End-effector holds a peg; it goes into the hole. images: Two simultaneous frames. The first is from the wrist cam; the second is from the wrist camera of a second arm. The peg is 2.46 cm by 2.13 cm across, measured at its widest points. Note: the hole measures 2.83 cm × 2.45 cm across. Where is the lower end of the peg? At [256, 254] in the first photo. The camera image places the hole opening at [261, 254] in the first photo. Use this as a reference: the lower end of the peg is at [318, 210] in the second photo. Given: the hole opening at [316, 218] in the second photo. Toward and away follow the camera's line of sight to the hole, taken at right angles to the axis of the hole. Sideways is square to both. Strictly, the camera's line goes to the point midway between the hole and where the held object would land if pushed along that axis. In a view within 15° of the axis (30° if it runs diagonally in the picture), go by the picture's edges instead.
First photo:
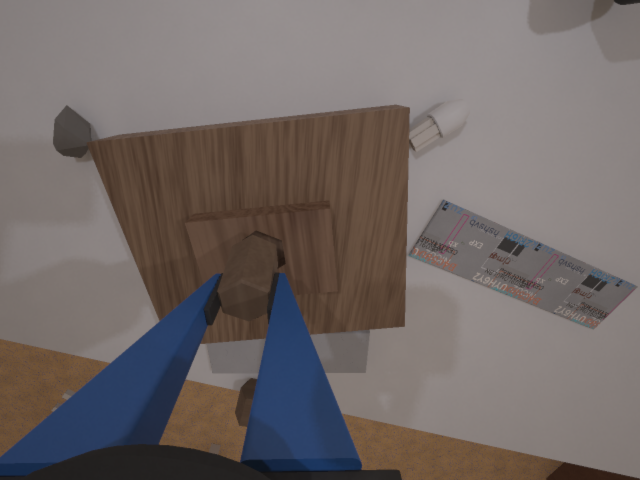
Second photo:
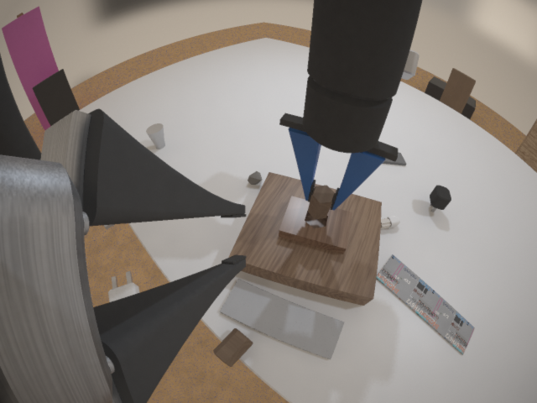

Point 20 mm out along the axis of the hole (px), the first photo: [254, 274]
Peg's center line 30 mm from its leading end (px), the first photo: [246, 296]
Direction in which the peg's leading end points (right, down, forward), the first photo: [-0.04, -0.56, 0.83]
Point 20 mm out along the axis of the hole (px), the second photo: [319, 207]
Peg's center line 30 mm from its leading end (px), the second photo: [322, 196]
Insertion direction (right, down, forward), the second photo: [-0.02, 0.60, 0.80]
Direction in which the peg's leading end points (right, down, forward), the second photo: [0.01, 0.48, 0.88]
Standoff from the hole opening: 8 mm
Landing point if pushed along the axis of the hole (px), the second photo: [317, 214]
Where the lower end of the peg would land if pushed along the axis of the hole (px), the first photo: [258, 246]
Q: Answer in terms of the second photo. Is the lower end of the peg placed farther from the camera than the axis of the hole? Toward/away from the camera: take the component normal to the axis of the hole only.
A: Yes
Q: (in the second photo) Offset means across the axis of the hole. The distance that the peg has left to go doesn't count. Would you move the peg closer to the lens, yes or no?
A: Yes
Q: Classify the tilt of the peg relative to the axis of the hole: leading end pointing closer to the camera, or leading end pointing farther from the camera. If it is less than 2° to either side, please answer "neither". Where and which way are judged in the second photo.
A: Farther
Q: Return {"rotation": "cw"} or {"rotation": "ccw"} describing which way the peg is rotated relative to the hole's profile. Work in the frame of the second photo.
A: {"rotation": "cw"}
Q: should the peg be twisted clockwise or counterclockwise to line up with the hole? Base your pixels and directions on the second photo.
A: counterclockwise
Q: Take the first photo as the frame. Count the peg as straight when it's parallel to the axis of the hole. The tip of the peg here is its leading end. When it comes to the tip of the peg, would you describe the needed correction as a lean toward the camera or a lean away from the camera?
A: Away
